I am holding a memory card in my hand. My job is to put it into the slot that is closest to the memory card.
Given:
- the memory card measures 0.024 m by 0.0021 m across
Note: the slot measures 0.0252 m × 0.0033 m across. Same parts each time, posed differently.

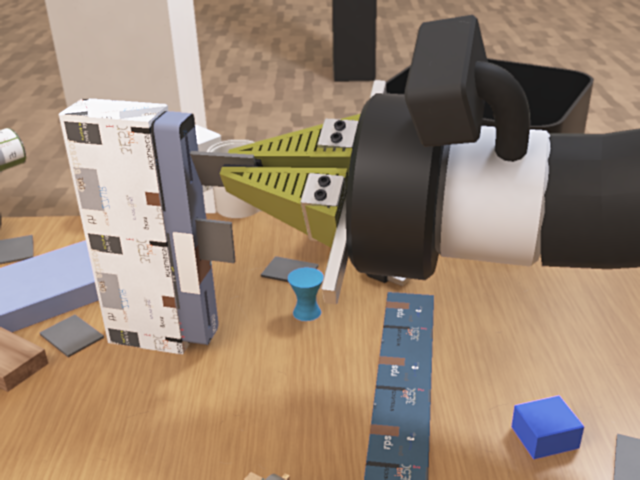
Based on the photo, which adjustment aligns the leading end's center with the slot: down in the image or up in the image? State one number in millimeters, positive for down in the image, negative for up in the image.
-4
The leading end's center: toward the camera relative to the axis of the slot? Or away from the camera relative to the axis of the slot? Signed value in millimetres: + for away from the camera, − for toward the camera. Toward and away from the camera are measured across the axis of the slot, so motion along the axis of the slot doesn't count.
+5
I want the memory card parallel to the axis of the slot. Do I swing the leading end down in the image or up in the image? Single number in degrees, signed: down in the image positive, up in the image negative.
-1
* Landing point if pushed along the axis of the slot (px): [192, 168]

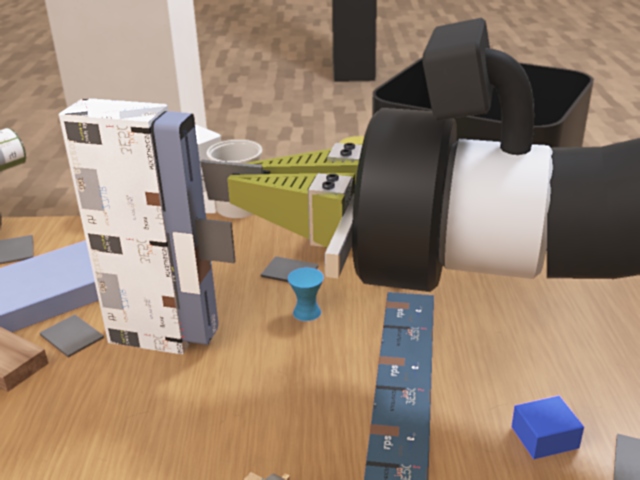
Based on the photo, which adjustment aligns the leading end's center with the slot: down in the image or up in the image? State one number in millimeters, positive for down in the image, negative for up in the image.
-9
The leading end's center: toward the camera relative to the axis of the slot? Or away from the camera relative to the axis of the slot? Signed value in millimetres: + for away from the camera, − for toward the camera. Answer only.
+12
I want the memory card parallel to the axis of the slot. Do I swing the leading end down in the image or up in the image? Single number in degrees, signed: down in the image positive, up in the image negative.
0
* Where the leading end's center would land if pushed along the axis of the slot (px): [196, 179]

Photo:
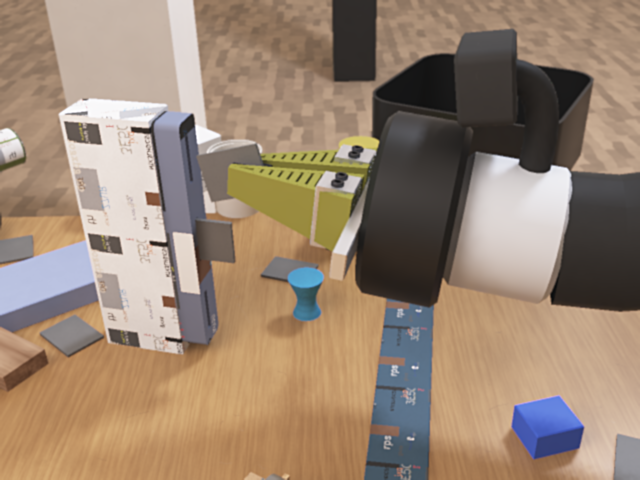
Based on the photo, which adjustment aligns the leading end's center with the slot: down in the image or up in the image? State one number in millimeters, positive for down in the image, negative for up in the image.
-9
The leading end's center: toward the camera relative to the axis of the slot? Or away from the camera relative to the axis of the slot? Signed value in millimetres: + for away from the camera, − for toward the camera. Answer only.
-5
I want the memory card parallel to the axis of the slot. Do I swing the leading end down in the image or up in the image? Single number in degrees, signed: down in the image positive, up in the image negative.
-14
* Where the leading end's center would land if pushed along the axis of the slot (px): [183, 176]

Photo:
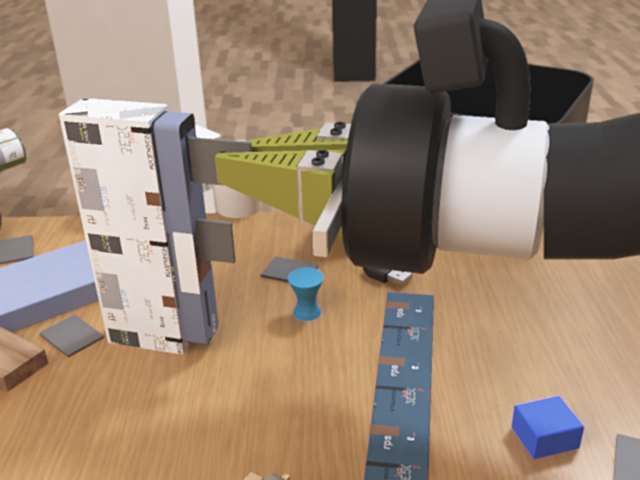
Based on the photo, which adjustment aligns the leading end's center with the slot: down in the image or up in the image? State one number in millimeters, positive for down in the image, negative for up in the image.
0
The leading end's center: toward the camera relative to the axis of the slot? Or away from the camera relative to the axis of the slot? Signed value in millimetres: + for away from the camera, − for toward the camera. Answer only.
0
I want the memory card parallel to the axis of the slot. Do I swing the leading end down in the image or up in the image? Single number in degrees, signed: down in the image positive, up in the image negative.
0
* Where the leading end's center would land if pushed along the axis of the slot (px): [189, 159]
